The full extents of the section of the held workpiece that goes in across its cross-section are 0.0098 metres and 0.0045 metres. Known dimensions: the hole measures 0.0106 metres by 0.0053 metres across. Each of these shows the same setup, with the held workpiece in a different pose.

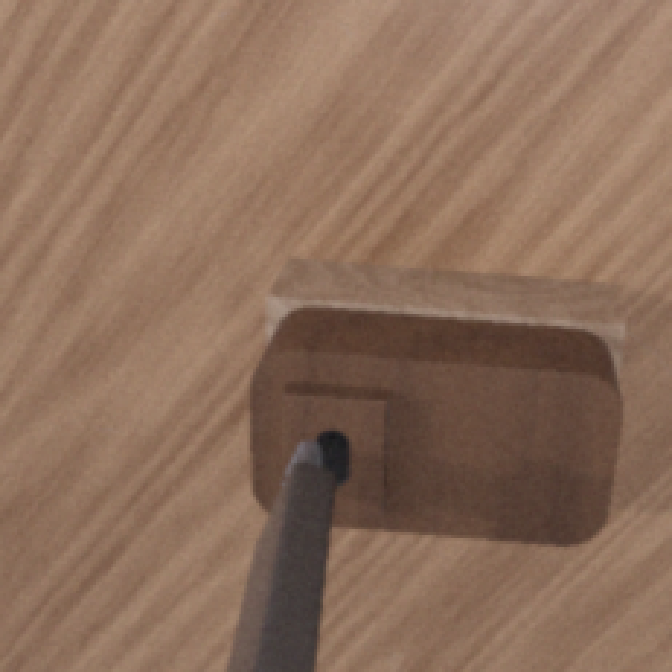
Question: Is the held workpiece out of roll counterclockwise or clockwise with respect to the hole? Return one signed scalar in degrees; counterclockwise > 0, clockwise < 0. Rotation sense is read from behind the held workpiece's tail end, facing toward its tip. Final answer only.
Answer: -22
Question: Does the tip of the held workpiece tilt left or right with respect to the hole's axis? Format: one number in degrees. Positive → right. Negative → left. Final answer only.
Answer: -5
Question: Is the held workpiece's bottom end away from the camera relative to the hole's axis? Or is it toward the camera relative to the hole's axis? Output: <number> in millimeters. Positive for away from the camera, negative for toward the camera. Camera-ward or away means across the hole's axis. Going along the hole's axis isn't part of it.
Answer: +2.2

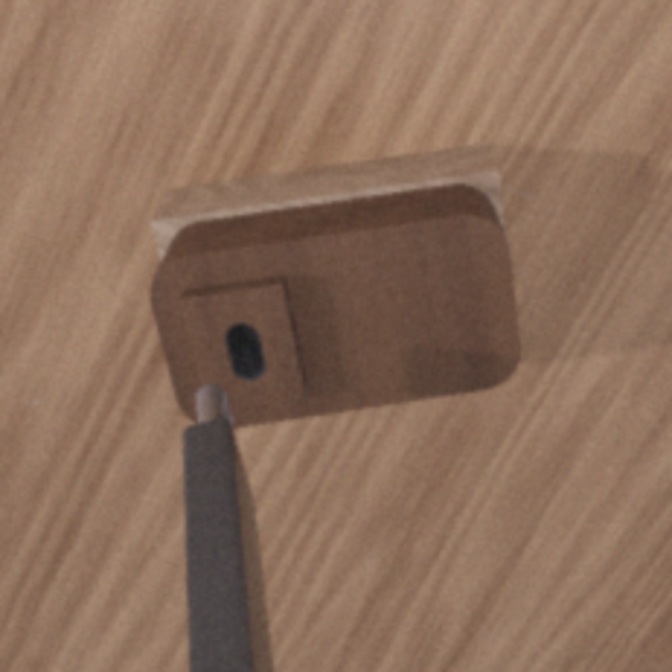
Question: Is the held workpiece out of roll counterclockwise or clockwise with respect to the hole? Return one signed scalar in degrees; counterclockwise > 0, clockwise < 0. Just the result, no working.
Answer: +1
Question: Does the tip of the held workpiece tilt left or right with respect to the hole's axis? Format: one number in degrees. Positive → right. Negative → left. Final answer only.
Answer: -11
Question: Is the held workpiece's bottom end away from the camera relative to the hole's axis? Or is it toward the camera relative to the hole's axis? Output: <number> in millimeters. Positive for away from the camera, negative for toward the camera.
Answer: +3.8

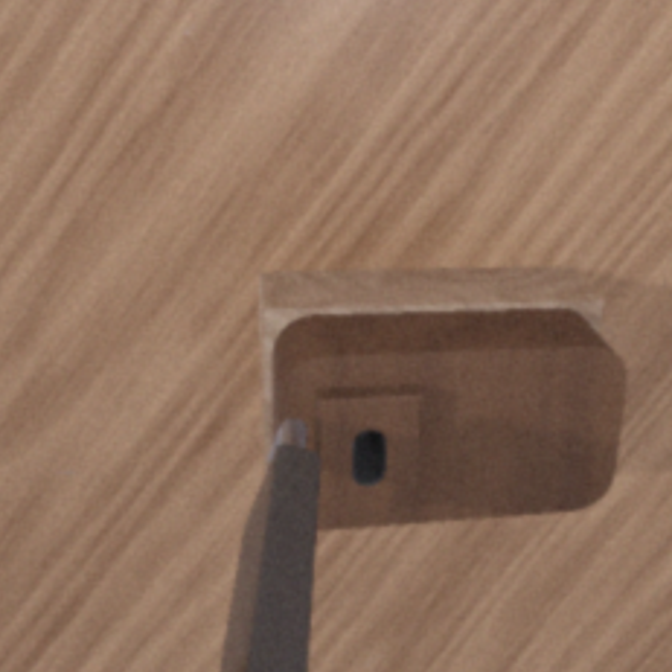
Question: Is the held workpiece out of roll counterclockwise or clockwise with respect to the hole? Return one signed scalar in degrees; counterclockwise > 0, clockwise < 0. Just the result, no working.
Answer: -19
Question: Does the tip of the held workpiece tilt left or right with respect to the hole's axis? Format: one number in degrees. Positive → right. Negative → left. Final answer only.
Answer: +8
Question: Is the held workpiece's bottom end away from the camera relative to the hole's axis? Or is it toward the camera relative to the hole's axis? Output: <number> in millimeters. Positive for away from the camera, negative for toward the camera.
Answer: -7.5

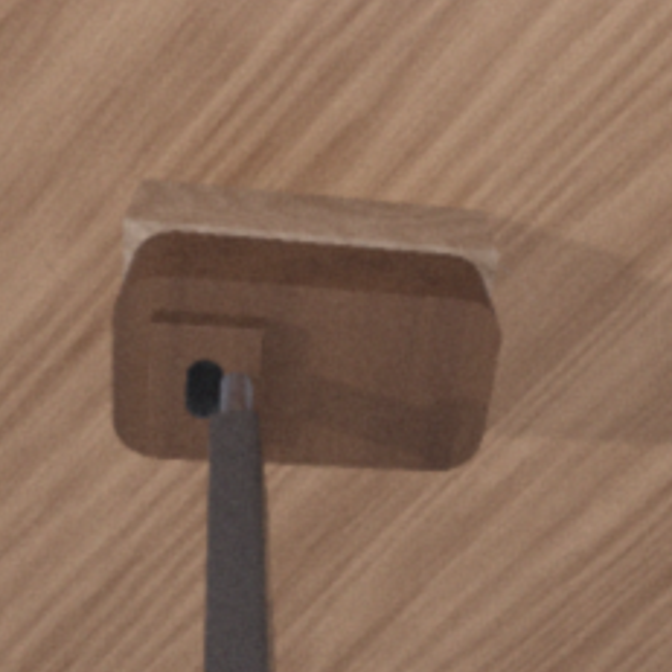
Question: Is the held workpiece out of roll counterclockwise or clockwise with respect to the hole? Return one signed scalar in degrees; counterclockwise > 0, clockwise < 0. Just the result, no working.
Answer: +9
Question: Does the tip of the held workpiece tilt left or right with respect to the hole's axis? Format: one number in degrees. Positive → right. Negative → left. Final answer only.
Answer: -5

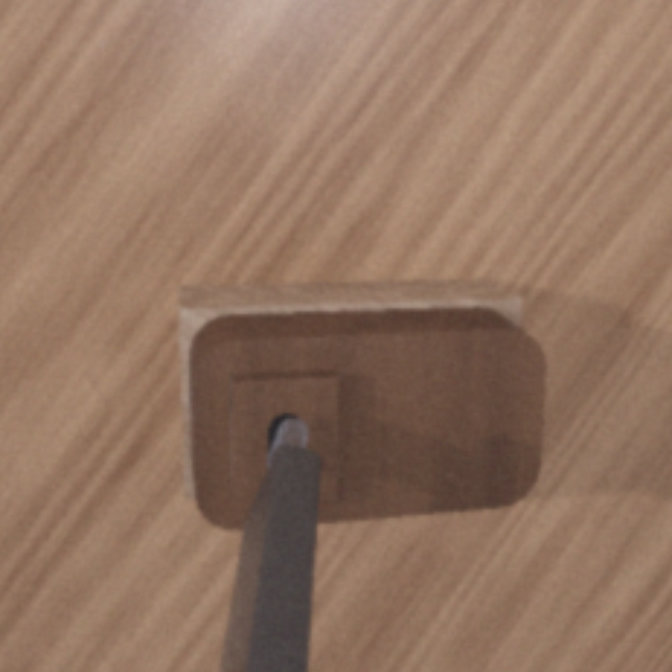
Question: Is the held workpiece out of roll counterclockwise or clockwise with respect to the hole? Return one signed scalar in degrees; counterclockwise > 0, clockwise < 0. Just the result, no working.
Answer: -19
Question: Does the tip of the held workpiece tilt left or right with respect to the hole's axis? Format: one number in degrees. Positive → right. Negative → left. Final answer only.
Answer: +13
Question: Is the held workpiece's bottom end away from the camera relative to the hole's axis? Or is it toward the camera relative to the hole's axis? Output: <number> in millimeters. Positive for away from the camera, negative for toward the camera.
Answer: -1.4
